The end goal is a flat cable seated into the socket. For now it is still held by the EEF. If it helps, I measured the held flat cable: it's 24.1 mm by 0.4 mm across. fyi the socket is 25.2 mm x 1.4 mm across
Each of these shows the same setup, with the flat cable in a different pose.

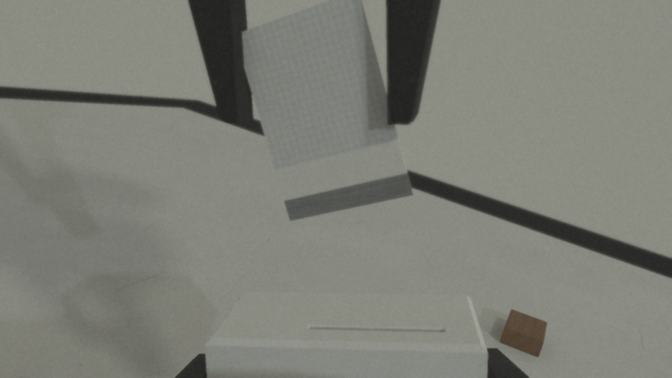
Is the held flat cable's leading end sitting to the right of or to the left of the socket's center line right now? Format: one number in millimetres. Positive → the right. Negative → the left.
-4.4

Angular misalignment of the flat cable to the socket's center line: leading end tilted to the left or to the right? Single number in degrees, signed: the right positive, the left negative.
14

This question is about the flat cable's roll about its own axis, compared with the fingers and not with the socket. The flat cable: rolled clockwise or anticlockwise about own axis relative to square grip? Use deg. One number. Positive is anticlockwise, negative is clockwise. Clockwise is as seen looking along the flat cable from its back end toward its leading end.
0

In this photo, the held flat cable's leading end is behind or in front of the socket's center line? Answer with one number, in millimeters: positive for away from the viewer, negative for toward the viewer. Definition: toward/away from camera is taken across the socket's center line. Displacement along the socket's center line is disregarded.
0.7
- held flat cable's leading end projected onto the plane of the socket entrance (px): (351, 326)

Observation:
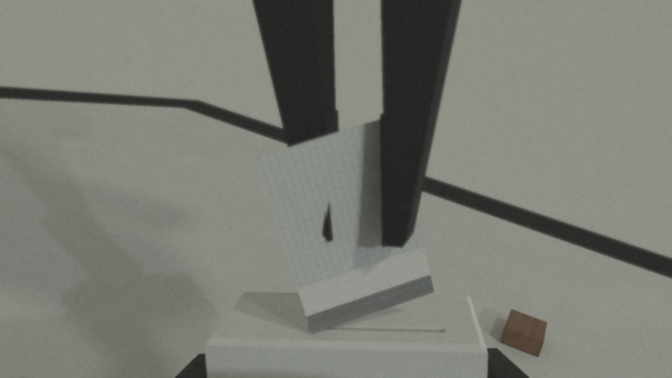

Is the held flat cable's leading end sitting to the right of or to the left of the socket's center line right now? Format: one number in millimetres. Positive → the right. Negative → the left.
-0.3

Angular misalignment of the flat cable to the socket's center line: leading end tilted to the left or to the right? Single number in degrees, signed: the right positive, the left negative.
12

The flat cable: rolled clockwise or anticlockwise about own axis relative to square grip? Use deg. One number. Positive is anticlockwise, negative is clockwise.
33

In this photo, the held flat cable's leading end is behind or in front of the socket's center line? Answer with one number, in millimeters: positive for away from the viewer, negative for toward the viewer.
-0.1
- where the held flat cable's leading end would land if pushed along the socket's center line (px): (373, 328)

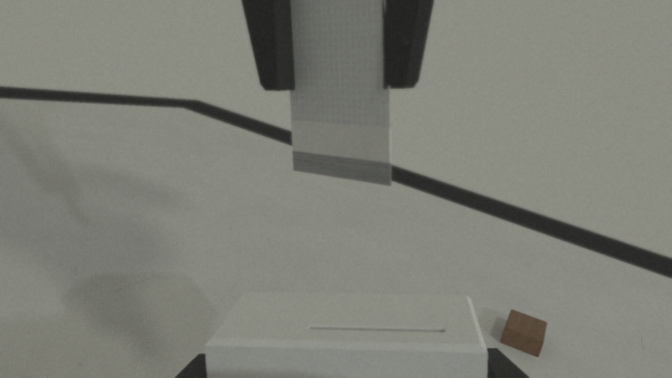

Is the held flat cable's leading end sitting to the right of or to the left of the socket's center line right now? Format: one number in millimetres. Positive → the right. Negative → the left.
-6.3

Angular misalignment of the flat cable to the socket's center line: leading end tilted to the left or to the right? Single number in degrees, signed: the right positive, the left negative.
0

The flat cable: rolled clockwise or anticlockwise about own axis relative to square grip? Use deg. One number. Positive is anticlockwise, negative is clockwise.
-14

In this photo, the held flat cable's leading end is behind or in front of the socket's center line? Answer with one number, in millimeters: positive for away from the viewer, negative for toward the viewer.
4.5
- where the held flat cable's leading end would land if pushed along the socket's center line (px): (342, 318)

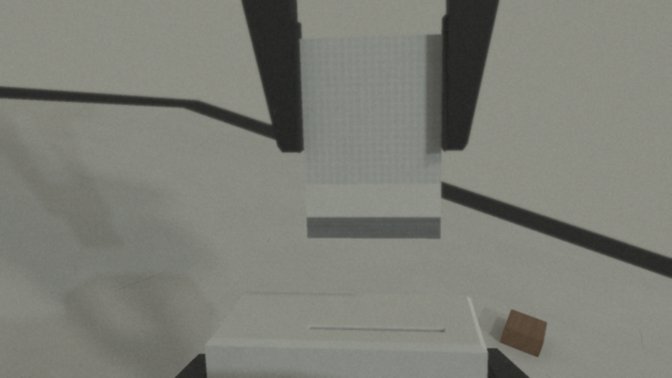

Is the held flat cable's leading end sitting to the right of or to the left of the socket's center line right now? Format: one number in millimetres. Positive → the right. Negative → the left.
-0.2

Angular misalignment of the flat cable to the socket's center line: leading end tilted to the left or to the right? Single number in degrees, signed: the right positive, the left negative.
0

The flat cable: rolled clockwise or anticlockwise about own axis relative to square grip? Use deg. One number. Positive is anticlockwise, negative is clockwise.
0

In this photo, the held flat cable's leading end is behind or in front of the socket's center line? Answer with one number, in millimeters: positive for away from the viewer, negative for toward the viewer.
0.1
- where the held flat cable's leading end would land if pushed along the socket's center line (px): (374, 327)

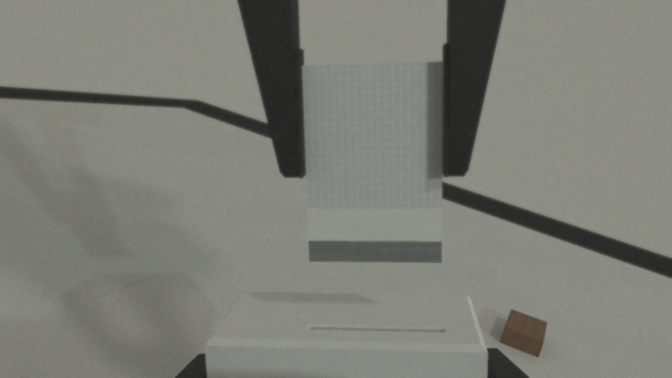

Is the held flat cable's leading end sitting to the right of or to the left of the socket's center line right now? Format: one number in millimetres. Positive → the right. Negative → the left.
0.0

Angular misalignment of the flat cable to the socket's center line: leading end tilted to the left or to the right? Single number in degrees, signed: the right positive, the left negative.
0

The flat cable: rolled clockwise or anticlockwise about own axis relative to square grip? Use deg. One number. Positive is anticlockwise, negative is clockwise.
0

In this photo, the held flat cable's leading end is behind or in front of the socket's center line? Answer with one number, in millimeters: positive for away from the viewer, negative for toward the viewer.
0.0
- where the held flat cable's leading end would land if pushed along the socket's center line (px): (375, 328)

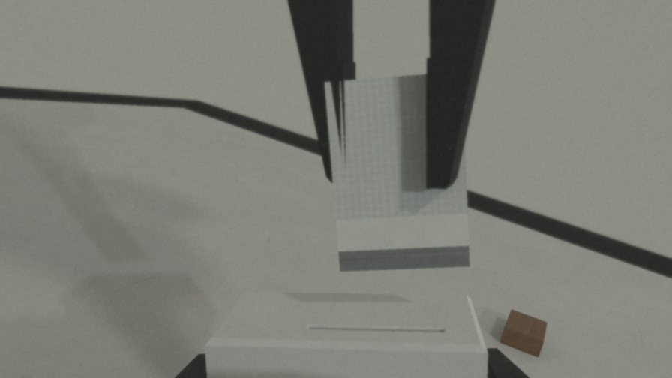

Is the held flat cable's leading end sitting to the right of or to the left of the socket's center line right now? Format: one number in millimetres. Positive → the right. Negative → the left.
5.4

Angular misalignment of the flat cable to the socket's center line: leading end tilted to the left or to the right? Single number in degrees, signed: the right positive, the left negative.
3

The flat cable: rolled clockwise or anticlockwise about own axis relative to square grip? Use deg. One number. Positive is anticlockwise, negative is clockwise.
19

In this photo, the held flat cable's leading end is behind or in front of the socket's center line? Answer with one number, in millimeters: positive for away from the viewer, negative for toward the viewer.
2.7
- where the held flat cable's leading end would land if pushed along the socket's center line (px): (404, 322)
